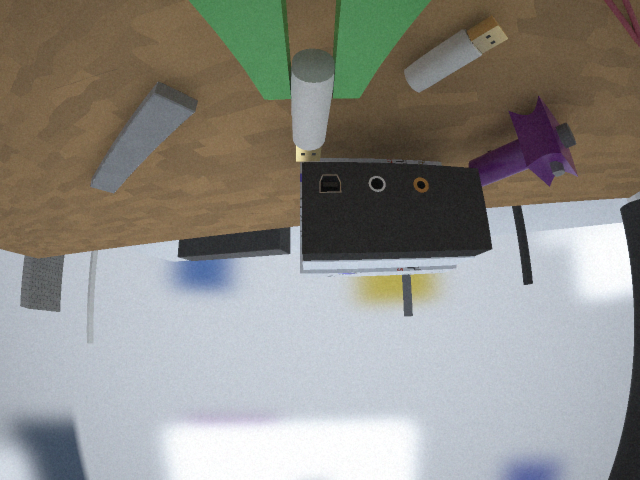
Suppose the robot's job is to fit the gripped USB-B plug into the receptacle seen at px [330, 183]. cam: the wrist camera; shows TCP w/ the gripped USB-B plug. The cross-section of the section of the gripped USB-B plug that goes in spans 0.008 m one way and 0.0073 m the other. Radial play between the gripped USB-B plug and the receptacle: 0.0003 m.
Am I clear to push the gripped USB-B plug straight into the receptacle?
No. Swing the gripped USB-B plug's back end 2° to the left, pivoting on its tip. Shift the gripped USB-B plug 9.4 mm to the right and 2.0 mm further from the camera. Then guide it straight in.

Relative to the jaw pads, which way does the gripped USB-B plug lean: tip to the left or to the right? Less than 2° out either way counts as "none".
left
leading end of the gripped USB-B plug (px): (307, 152)
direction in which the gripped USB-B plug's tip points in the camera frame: [-0.06, 0.21, 0.98]
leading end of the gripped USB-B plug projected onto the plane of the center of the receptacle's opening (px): (308, 186)
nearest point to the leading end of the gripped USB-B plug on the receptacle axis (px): (334, 149)
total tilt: 3°
